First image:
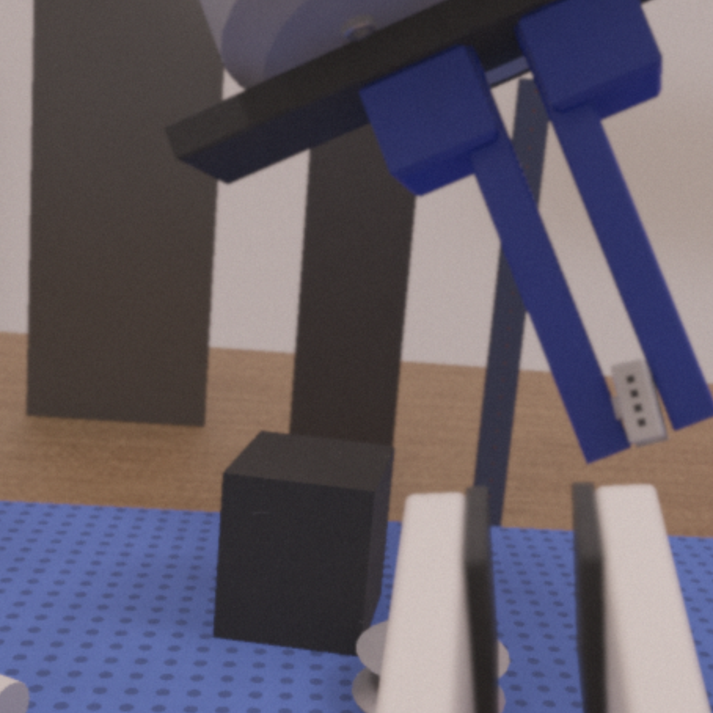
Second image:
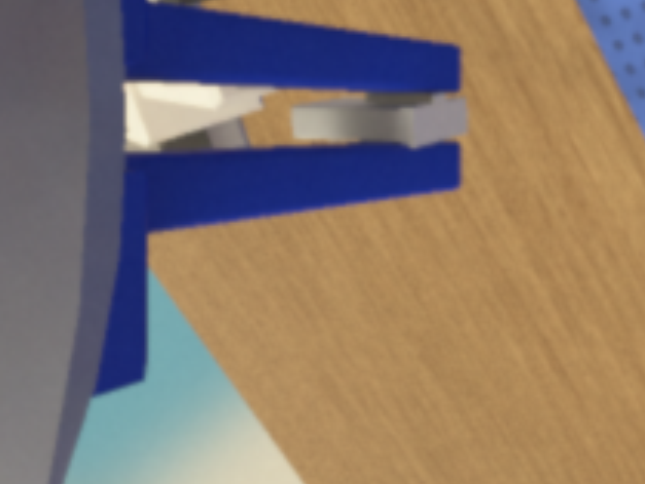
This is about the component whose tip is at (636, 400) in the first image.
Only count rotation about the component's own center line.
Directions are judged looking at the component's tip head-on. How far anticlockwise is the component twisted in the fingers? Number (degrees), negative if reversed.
-7

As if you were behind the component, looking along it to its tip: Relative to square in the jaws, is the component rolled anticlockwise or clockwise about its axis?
Anticlockwise
